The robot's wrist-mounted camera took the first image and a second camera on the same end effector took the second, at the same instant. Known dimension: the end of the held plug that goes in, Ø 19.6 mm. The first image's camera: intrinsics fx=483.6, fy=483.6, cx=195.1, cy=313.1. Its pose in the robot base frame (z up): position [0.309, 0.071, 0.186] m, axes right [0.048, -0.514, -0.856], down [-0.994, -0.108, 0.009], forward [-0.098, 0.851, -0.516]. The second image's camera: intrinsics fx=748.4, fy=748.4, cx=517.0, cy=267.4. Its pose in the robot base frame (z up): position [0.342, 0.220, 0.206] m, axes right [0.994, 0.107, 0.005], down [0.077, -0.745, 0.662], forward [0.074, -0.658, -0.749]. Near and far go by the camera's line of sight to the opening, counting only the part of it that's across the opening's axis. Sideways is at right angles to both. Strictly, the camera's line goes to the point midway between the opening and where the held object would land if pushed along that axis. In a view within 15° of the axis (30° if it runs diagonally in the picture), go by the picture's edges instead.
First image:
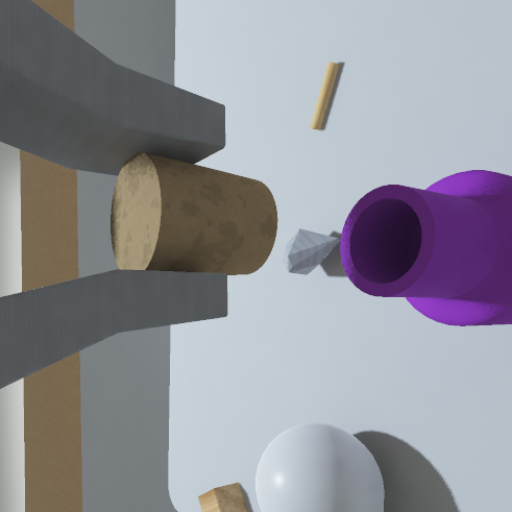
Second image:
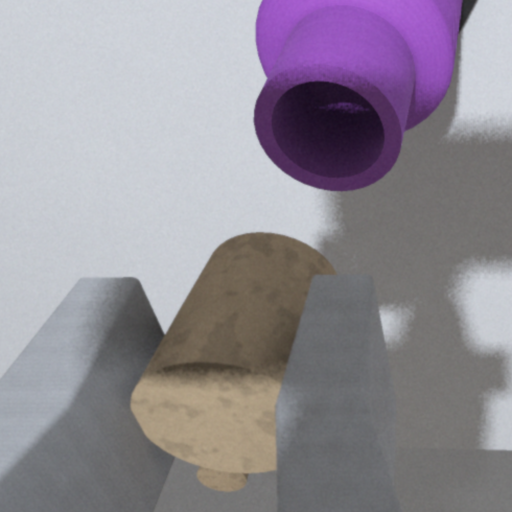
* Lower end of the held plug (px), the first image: (246, 227)
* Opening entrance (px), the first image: (383, 241)
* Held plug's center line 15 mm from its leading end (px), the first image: (178, 220)
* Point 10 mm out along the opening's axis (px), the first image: (353, 238)
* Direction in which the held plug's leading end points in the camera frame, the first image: [0.86, -0.01, 0.51]
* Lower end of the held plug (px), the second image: (274, 282)
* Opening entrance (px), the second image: (328, 131)
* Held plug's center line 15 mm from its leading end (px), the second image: (245, 364)
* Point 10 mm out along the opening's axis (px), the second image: (317, 162)
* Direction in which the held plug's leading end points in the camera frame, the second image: [0.00, -0.66, 0.75]
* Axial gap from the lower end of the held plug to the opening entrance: 39.9 mm
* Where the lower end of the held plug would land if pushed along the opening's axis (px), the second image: (328, 131)
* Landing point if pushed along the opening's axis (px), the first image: (382, 241)
